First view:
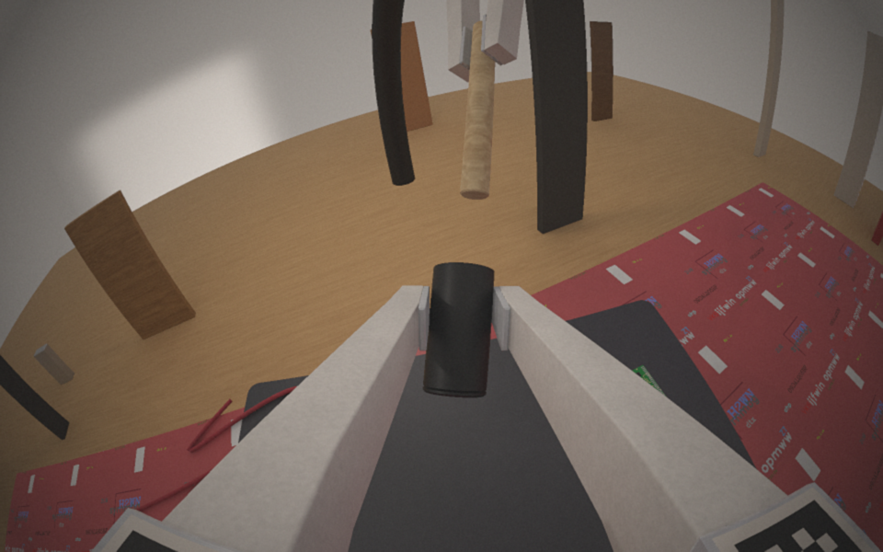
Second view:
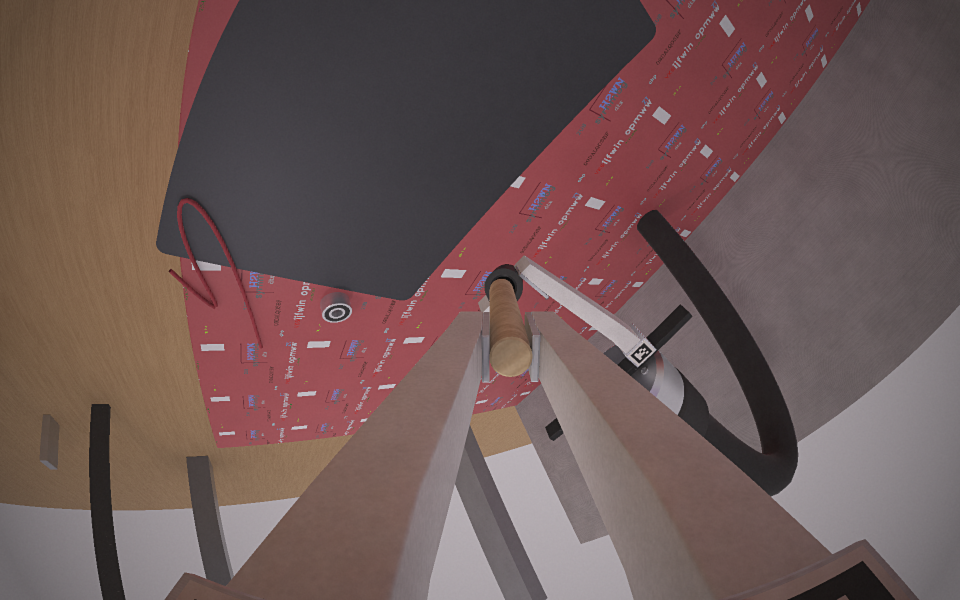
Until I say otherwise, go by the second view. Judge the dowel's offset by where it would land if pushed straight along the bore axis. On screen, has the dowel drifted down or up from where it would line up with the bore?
Up
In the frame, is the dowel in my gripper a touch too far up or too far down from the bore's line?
up
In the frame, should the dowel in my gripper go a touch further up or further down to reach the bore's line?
down
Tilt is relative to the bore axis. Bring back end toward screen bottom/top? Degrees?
Toward screen top, 4.1°
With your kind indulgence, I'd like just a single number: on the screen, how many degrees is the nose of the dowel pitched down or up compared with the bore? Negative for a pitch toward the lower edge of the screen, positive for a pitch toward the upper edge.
+4.1°
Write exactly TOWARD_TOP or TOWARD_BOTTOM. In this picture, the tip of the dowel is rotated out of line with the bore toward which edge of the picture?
TOWARD_TOP
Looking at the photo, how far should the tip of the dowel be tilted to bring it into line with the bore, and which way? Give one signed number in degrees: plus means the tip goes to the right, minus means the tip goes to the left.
5.0°
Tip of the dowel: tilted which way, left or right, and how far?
5.0° to the left
